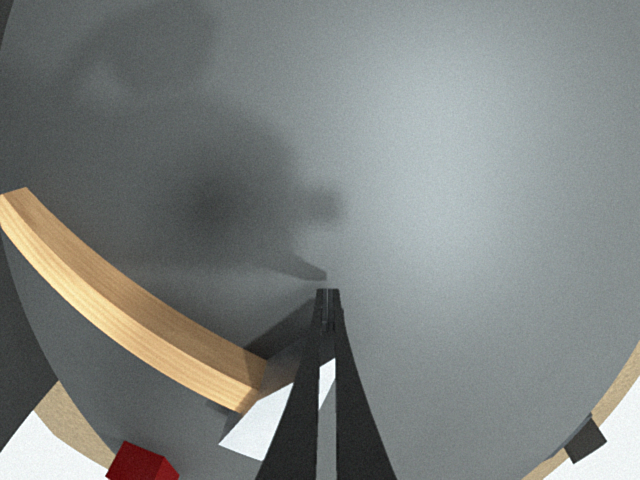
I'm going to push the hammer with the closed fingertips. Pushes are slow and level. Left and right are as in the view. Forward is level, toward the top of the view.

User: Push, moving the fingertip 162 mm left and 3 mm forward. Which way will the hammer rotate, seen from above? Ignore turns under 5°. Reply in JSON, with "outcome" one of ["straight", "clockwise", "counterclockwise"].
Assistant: {"outcome": "counterclockwise"}

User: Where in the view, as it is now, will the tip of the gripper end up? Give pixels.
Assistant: [65, 268]

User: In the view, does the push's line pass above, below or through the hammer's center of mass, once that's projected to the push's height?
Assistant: Above it

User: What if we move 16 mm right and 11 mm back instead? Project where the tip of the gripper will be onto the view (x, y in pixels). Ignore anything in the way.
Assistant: [362, 312]

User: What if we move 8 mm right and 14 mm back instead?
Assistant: [345, 319]
